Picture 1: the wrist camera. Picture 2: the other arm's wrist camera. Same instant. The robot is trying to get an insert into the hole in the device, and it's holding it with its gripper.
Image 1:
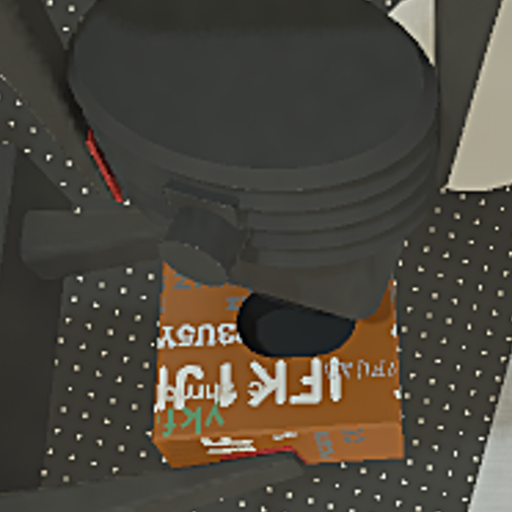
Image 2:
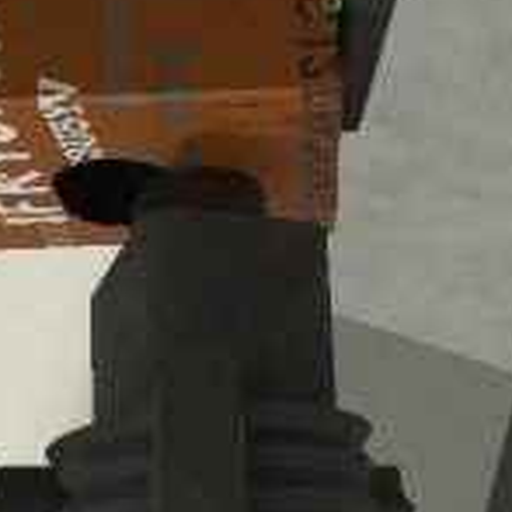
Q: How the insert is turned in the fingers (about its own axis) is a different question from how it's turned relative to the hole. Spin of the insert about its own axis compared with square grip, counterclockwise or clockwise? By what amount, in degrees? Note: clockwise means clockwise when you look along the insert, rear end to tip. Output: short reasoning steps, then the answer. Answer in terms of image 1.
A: Across its tip, its midline runs from (250, 258) to (350, 288)
Square in the fingers, that would run from (246, 275) to (354, 271)
So it's rolled about 21° clockwise
Answer: Clockwise, 21 deg
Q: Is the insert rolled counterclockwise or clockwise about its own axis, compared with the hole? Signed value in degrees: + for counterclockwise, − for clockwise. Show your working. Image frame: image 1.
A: Across its tip, its midline runs from (250, 258) to (350, 288)
Matched to the hole, that would run from (246, 276) to (354, 270)
So it's rolled about 22° clockwise
Answer: -22
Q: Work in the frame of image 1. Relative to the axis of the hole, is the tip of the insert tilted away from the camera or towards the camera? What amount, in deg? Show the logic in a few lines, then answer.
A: Tip at (300, 273)
50 mm back along its center line: (252, 76)
If it were straight, that would be at (252, 76)
The difference has a component of 0.0 px away from the camera
At about 5.54 px/mm, that's 0.0 / 5.54 = 0.0 mm
Its rear end leans asin(0.0 / 50) = 0° that way
Answer: 0 deg
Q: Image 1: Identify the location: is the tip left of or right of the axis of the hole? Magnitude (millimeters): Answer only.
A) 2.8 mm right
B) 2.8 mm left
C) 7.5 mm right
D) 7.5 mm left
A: A
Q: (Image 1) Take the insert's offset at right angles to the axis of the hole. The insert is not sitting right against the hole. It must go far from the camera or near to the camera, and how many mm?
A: Near to the camera, by 9.2 mm.
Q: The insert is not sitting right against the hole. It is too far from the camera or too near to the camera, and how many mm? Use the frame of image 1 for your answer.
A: Too far from the camera, by 9.2 mm.
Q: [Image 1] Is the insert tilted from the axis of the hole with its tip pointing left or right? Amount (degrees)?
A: 0 deg
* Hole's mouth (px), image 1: (296, 319)
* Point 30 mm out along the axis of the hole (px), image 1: (270, 222)
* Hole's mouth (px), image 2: (122, 195)
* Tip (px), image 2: (197, 199)
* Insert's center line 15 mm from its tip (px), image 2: (201, 309)
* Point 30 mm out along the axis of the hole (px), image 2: (127, 422)
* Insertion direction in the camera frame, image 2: [-0.06, -0.98, 0.19]
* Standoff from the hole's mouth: 0.6 mm
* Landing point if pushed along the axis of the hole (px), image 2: (197, 195)
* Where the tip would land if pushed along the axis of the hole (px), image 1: (300, 275)
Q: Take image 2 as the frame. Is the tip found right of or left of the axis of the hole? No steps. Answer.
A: Right
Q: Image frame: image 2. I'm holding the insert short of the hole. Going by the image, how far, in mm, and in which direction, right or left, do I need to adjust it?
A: 9.6 mm, left
